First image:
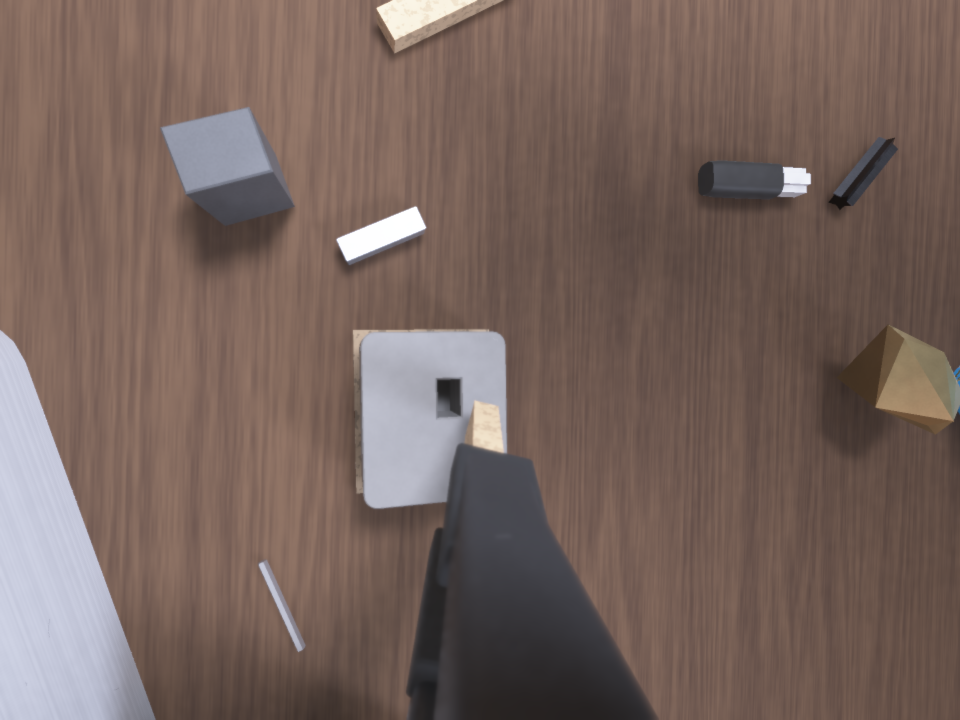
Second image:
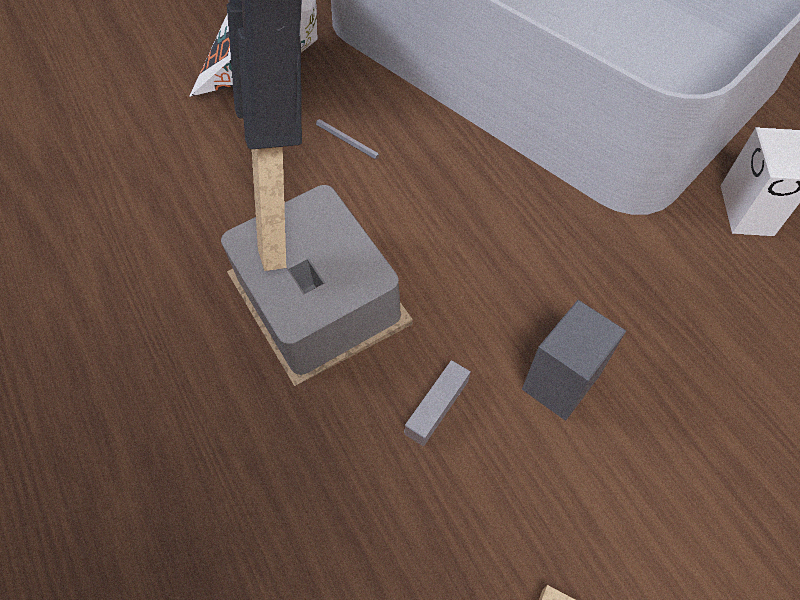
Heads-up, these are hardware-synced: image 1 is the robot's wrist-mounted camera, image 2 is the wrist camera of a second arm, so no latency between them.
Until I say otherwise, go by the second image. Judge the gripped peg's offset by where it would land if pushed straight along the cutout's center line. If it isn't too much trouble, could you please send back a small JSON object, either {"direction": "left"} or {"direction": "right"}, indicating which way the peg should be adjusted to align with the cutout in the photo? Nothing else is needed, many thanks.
{"direction": "right"}
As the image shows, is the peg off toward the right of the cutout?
No
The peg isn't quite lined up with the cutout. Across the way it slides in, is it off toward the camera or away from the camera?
away
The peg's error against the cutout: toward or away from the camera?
Away
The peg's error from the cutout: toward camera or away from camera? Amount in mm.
Away from camera, 5 mm.
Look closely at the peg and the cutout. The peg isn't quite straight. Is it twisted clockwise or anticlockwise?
clockwise
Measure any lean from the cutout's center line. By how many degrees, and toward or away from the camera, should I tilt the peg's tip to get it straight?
16 degrees, away from the camera.
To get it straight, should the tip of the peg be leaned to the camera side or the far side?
Lean it 16° to the far side.
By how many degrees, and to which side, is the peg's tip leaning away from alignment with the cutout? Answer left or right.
12 degrees, left
